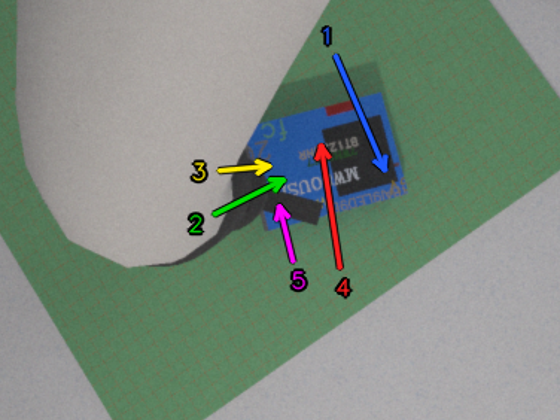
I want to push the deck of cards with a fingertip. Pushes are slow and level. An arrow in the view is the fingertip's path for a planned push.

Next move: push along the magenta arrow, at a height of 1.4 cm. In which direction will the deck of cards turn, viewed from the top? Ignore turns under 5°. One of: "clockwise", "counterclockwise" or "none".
clockwise
